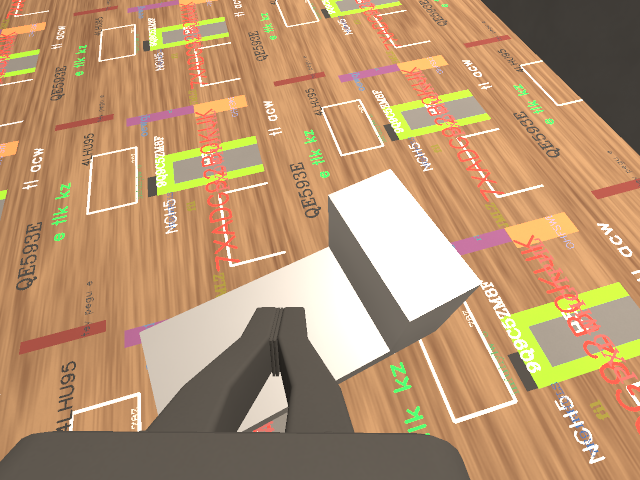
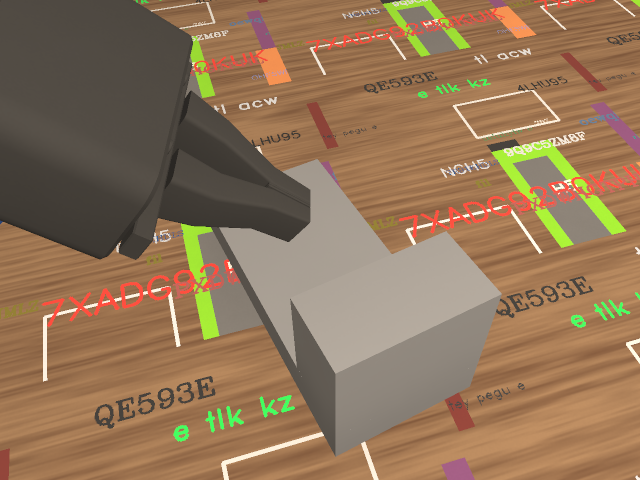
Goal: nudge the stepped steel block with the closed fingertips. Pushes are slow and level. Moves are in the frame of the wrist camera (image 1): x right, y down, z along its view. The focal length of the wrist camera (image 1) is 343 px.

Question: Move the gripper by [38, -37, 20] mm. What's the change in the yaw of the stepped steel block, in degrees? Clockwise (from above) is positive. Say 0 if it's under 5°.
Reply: 0

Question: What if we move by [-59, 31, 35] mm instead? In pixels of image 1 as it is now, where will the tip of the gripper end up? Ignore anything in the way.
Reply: [162, 373]

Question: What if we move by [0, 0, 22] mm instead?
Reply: [287, 311]

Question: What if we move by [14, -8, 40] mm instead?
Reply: [319, 287]

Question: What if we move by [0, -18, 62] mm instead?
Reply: [294, 263]
